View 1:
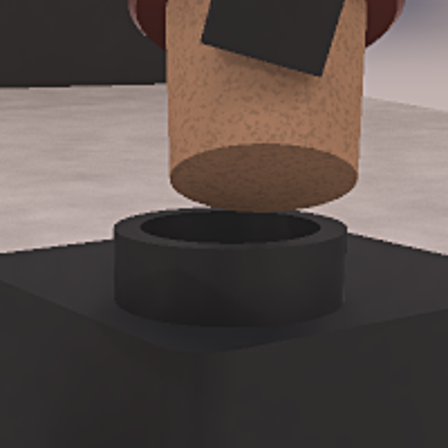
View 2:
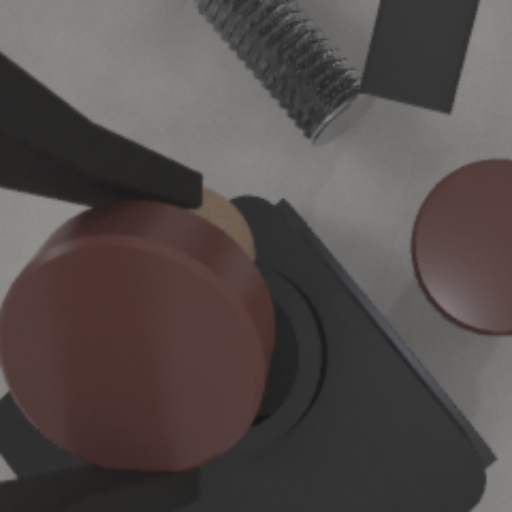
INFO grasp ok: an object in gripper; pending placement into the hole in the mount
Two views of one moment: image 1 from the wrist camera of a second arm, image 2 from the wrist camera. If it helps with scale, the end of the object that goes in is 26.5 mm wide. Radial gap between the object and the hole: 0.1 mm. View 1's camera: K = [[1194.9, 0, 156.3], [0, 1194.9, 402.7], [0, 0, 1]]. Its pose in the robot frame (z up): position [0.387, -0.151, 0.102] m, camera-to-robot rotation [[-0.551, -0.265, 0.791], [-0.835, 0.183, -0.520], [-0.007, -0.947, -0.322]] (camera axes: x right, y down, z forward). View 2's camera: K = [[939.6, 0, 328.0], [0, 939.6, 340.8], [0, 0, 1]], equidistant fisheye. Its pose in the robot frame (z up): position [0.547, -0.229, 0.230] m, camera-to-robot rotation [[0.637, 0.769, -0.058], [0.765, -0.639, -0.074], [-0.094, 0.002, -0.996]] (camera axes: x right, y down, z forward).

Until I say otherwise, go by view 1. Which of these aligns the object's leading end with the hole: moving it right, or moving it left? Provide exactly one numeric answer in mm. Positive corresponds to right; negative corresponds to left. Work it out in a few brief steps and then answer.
Leading end at (262, 180), hole at (229, 226)
Gap along the axis ≈ 9.3 mm
Pushed straight in, it lands at (261, 250)
Its miss has a component of 31.9 px right
Scale that way ≈ 7.12 px/mm
Offset = 31.9 / 7.12 = 4.5 mm
So: -4.5

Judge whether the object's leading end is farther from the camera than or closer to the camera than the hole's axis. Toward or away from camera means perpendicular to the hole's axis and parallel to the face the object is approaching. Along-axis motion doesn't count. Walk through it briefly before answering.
Leading end at (262, 180), hole at (229, 226)
Gap along the axis ≈ 9.3 mm
Pushed straight in, it lands at (261, 250)
Its miss has a component of 24.0 px closer to the camera
Scale that way ≈ 1.36 px/mm
Offset = 24.0 / 1.36 = 17.6 mm
So: Closer

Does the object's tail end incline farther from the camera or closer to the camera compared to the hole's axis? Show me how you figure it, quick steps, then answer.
If it were straight, the object would be seen about 82° from end-on
It's seen about 111° from end-on
Its tail end leans 111 - 82 = 29° farther from the camera, so its leading end points closer to the camera
So: Farther
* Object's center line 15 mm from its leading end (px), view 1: (264, 73)
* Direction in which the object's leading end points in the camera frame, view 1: [-0.03, 0.98, -0.18]
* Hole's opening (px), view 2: (222, 356)
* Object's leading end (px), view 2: (181, 251)
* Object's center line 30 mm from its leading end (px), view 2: (137, 340)
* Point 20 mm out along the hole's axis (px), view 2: (196, 358)
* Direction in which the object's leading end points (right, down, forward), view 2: [0.06, -0.49, 0.87]
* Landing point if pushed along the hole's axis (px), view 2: (194, 255)
